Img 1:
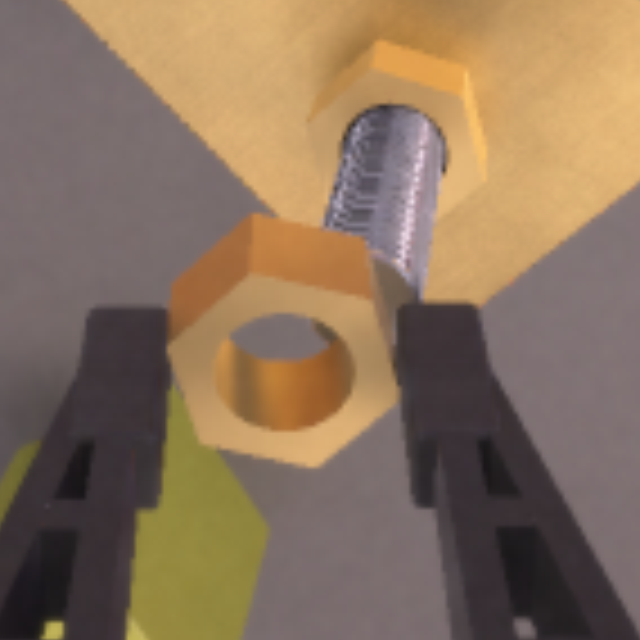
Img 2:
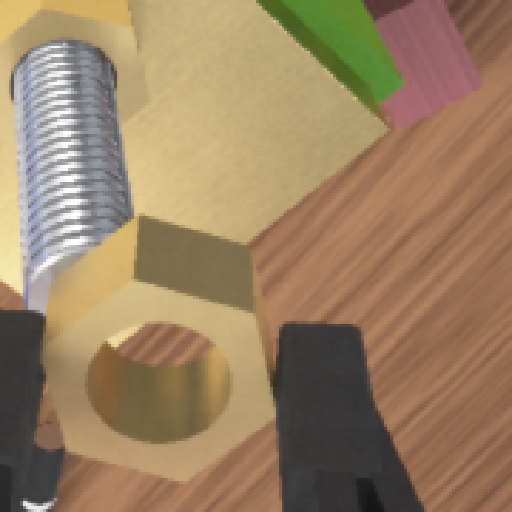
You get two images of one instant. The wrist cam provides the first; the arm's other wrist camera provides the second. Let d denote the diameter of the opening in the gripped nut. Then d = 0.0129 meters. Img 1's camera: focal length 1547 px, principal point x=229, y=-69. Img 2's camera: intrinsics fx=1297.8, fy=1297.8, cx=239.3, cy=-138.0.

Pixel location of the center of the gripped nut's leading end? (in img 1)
x=282, y=306
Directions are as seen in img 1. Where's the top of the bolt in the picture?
x=360, y=305
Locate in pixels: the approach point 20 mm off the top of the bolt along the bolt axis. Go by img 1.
x=335, y=422
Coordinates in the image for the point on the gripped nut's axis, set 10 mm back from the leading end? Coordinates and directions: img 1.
x=284, y=372
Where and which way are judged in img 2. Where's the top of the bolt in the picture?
x=84, y=296
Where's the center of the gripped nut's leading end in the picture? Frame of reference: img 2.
x=163, y=310
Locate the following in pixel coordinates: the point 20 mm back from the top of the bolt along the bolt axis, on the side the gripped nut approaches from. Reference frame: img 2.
x=102, y=468
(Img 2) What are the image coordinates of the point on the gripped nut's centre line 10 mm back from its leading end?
x=159, y=382
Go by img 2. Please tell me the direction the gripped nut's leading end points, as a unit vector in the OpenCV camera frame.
[-0.02, -0.31, 0.95]
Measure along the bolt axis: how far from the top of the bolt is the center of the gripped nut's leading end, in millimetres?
2.2 mm
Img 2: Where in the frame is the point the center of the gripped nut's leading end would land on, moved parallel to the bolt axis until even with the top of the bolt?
x=160, y=294
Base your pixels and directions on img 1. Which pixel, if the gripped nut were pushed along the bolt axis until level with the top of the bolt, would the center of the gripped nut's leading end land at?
x=286, y=295
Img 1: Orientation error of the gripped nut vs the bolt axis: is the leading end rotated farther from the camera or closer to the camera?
Closer
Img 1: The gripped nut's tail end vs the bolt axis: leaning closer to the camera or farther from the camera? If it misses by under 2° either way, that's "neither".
Farther
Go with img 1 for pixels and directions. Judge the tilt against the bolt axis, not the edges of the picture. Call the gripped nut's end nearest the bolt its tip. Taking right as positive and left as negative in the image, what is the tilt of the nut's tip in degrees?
-11°
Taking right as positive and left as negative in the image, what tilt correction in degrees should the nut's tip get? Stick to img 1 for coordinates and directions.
11°
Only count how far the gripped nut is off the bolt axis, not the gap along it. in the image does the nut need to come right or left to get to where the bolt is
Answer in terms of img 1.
right
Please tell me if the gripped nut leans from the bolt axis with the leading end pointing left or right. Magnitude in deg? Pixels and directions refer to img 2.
Right, 9°
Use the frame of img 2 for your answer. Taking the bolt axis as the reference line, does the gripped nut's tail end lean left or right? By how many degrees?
Left, 9°
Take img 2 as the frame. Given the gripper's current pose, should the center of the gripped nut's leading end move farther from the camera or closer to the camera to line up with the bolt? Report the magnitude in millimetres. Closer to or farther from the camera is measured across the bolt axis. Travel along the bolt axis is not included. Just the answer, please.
Closer, 1.5 mm
